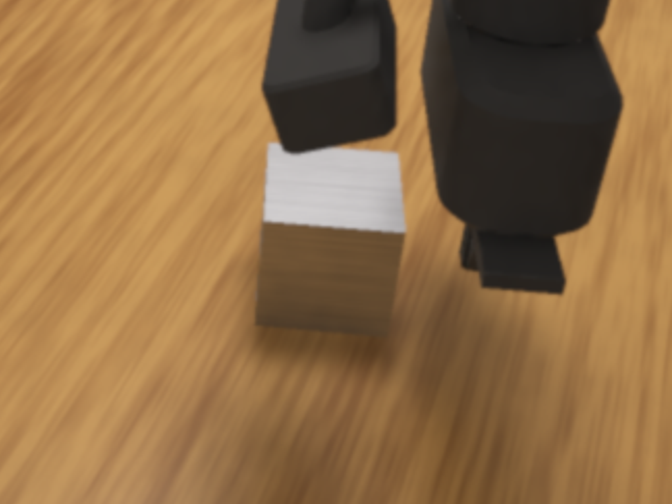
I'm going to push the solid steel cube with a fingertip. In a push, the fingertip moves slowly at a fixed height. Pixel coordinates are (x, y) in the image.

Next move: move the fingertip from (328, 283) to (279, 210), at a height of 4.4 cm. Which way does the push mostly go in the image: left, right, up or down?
up

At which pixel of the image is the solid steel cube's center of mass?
(326, 238)

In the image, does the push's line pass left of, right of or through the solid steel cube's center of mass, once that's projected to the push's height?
Left of it

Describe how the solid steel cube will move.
It slides, and turns clockwise by about 30° (seen from above).
